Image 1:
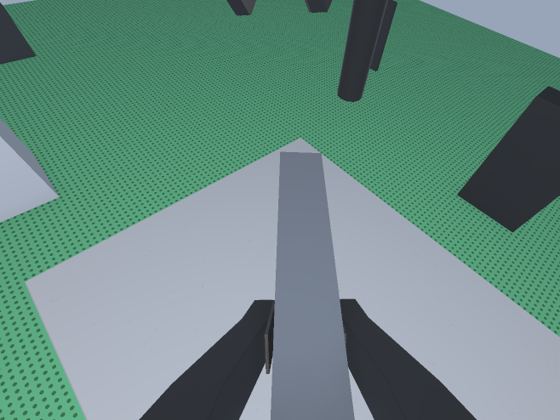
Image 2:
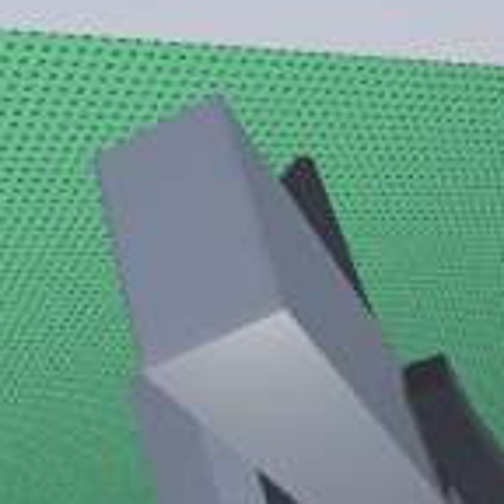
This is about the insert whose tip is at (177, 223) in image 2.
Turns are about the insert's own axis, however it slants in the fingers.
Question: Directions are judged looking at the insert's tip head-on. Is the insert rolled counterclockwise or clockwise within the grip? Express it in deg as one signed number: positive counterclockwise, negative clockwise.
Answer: 4

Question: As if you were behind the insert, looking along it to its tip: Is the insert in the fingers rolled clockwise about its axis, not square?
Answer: Yes

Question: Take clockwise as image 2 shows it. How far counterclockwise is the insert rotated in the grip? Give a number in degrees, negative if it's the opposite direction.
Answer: 4
